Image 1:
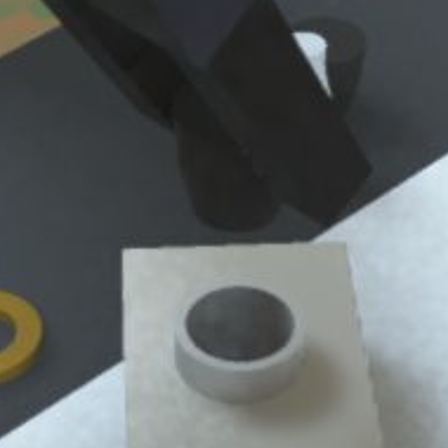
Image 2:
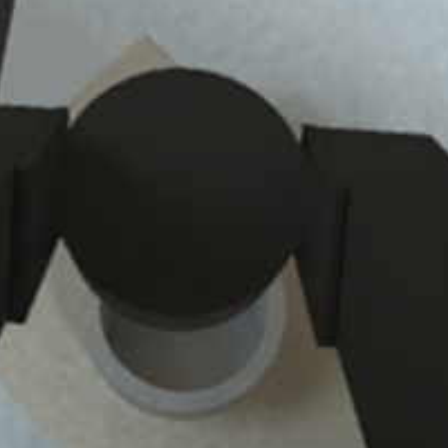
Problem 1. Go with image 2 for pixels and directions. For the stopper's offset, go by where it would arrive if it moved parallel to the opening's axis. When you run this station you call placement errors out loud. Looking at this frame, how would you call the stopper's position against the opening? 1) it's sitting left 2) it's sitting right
1

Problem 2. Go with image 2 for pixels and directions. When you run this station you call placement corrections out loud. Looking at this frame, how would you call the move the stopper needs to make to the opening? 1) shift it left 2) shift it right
2

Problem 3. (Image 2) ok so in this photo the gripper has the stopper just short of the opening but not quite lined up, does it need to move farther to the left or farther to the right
farther to the right

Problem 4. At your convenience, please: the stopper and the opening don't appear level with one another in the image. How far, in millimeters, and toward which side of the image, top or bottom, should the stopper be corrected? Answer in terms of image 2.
Toward the top, 0.8 mm
